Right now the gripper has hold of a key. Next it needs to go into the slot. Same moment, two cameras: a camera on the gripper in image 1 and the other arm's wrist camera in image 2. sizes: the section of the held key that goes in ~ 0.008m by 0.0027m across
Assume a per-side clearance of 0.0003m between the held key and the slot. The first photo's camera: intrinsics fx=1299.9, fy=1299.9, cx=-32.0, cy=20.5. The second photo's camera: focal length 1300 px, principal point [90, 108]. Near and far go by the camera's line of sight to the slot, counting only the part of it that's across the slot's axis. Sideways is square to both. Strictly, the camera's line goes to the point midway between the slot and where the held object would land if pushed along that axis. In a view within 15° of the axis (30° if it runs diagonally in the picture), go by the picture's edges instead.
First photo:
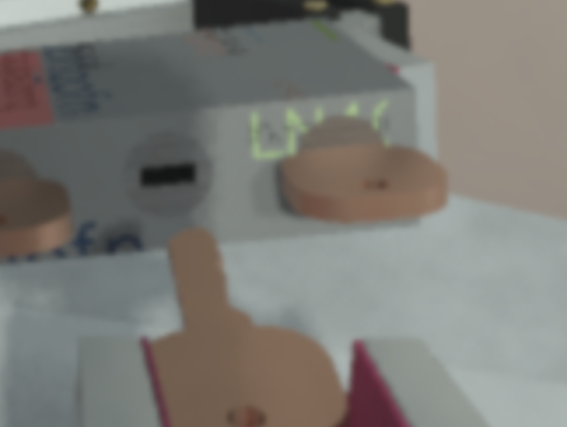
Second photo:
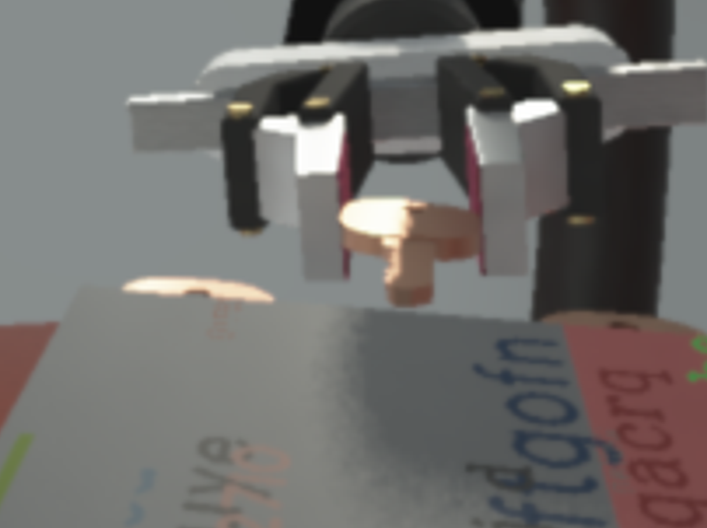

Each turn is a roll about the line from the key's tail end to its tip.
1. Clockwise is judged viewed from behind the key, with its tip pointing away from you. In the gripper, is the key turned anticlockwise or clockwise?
anticlockwise
